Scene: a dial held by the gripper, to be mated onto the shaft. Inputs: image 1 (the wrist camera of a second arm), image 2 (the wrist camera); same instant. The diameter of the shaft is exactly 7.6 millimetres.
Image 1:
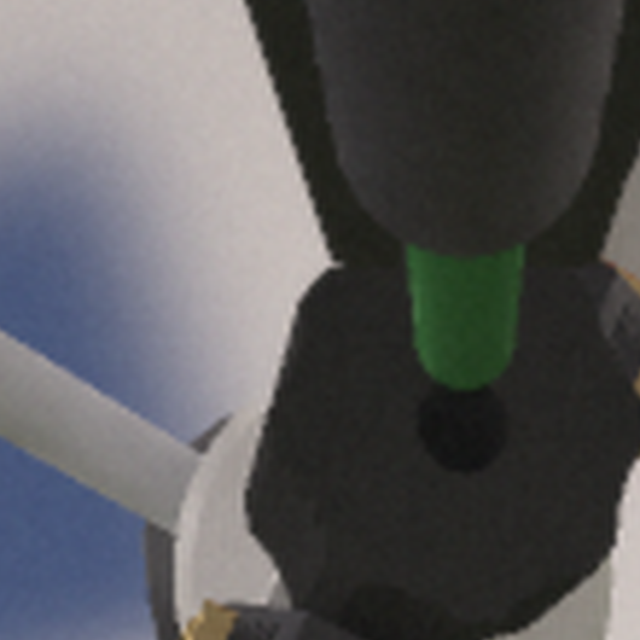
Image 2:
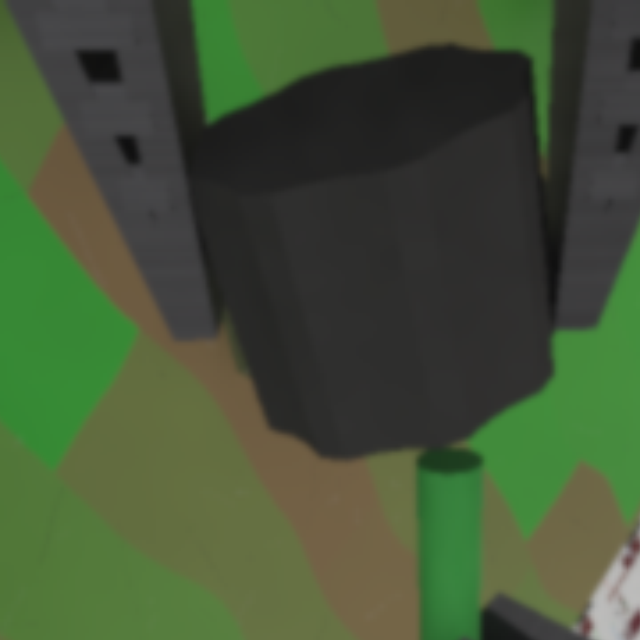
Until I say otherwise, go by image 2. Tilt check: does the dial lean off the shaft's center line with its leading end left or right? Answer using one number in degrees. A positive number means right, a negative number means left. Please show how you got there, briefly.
Leading end at (410, 375)
20 mm back along its center line: (364, 159)
If it were straight, that would be at (403, 145)
The difference has a component of 39.0 px left
At about 10.92 px/mm, that's 39.0 / 10.92 = 3.6 mm
Its back end leans asin(3.6 / 20) = 10° that way, so its leading end points right
Answer: +10
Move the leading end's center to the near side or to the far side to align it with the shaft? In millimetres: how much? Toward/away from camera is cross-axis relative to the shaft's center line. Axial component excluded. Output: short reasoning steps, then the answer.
Image 2: leading end at (410, 375), shaft at (449, 460)
Image 1: leading end at (463, 424), shaft at (465, 337)
Let g be the gap along the axis, d the offset away from image 2's camera, and s the offset to the right in image 2
s ≈ -4.1 mm
In image 2 it looks 8.4 mm out along the axis: 0.93 g + 0.37 d + 0.01 s = 8.4
In image 1 it looks -0.2 mm across the axis (right is positive): 0.91 d + 0.41 s = -0.2
Solving: g = 8.4 mm, d = 1.6 mm
Answer: 1.6 mm to the near side
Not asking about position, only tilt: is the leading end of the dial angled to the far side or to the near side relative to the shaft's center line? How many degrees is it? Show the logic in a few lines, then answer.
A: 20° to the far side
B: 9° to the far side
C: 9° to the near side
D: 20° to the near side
If it were straight, the dial would be seen about 73° from end-on
It's seen about 64° from end-on
Its back end leans 73 - 64 = 9° to the near side, so its leading end points to the far side
Answer: B
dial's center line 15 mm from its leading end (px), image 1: (428, 478)
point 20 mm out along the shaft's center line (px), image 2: (449, 253)
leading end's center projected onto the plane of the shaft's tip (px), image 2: (412, 455)
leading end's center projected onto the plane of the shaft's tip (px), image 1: (463, 398)
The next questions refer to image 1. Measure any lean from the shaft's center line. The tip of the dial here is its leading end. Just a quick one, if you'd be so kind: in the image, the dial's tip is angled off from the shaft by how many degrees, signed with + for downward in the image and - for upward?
-6°
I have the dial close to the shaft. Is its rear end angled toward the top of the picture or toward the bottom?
Bottom
